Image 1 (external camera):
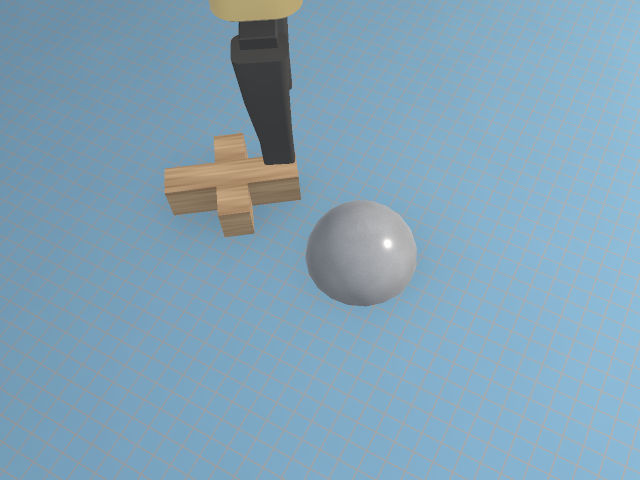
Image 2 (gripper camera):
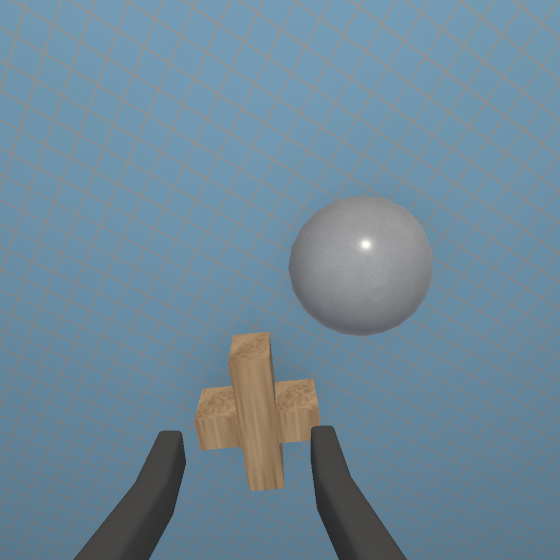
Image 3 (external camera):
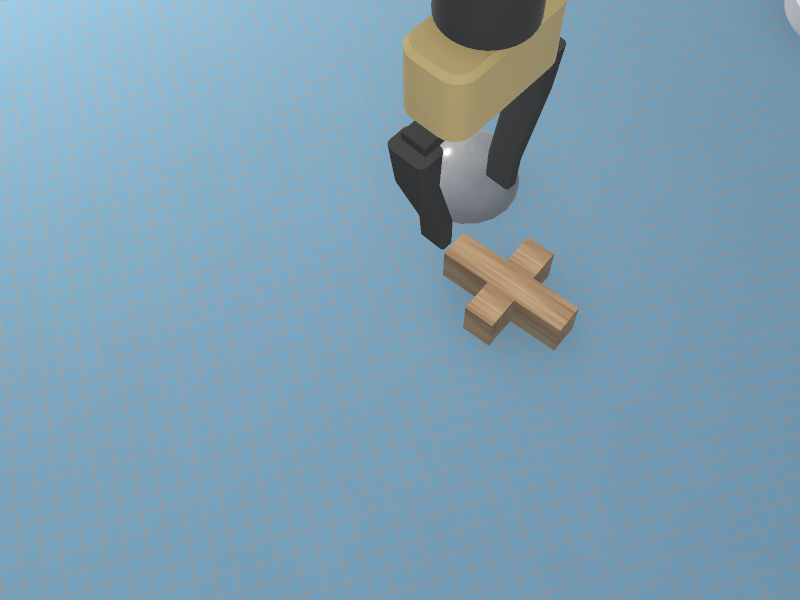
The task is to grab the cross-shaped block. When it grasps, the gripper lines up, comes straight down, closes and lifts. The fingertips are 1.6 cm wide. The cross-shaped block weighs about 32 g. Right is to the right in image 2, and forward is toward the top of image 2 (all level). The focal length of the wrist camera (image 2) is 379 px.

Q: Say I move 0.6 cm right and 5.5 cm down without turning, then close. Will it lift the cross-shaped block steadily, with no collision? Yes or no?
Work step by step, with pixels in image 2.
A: Open fingertips: [219, 359] and [311, 356]
Their height above the table: 1.1 cm
Way in: clear.
The fingers overlap it by 1.3 cm from their tips.
Width at the pads: 1.8 cm
Once gripped, the pads press on it head-on.
Weight: about 32 g
Center of mass: [259, 413], 3.4 cm horizontally from the middle of where it's gripped
The pads can hold that.
Answer: Yes

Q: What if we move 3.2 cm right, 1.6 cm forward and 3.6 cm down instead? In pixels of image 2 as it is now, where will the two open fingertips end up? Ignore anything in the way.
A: [275, 351] and [378, 349]

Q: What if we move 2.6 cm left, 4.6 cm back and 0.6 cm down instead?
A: [133, 525] and [241, 521]
